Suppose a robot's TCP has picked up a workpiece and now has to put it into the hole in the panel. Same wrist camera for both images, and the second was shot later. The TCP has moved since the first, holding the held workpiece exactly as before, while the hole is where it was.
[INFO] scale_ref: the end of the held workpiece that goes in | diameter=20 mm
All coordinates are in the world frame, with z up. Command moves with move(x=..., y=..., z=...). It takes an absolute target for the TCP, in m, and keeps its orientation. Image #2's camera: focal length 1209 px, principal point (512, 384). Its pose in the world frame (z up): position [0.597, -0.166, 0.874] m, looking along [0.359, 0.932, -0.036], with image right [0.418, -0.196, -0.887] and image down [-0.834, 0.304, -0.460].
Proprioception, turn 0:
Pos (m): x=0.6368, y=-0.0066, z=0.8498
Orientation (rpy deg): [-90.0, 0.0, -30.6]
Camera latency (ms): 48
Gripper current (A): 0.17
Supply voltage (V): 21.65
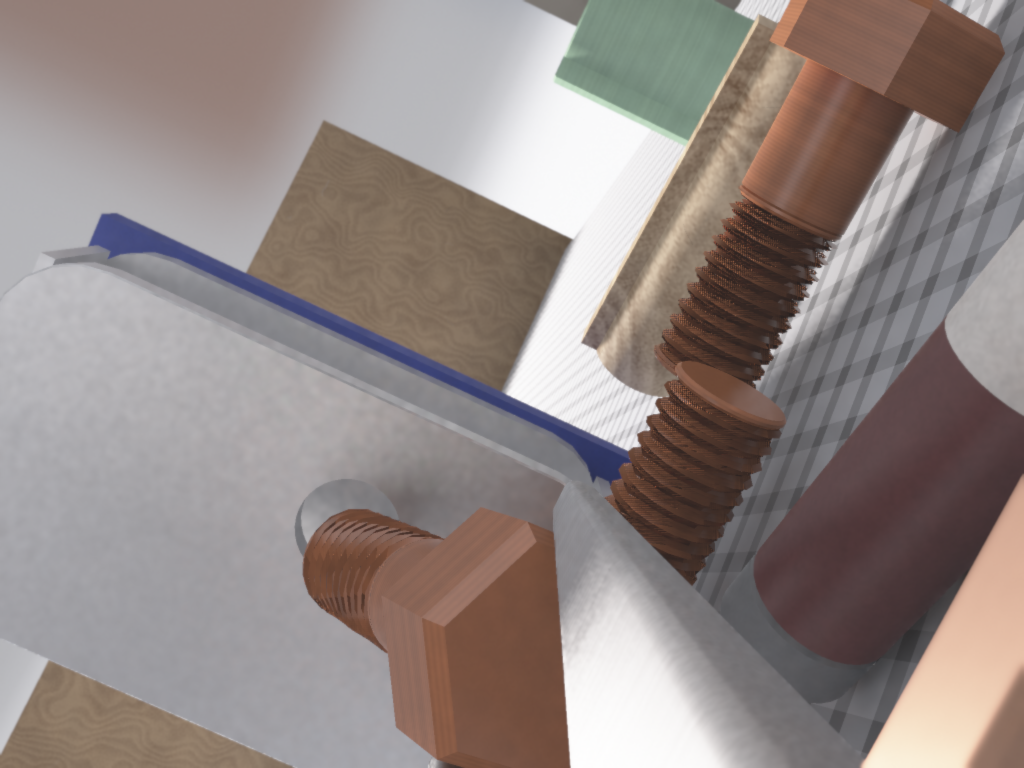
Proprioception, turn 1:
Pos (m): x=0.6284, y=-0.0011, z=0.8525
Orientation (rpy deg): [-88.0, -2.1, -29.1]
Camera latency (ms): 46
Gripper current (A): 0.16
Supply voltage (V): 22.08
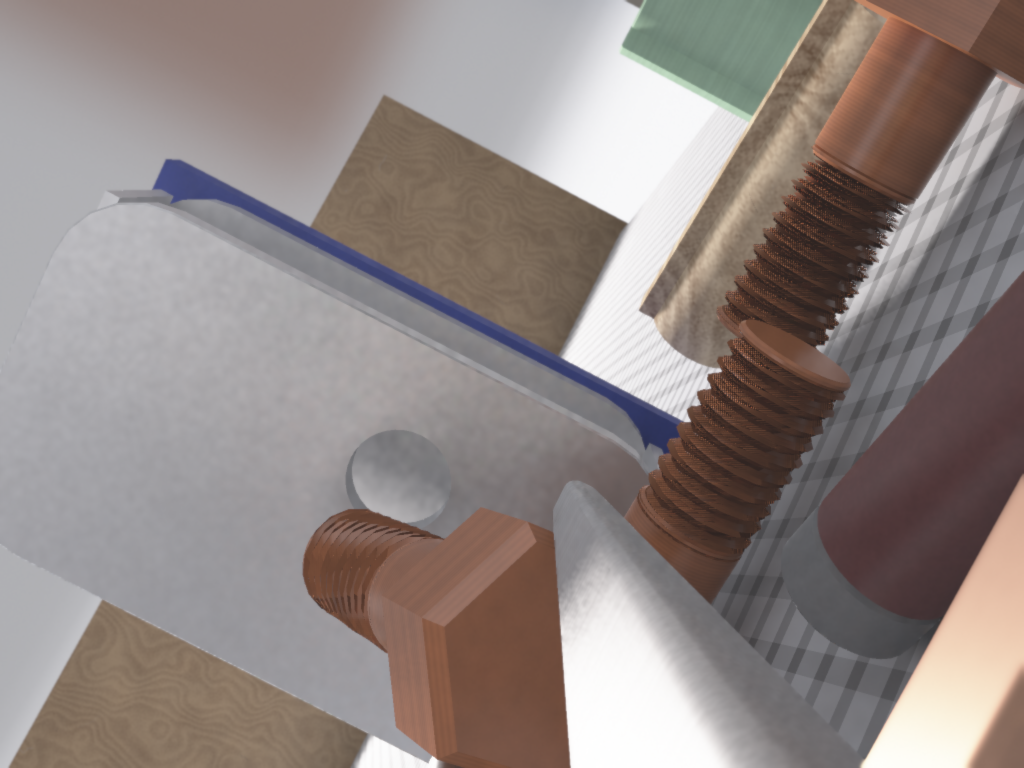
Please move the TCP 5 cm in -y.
move(x=0.6284, y=-0.0511, z=0.8525)
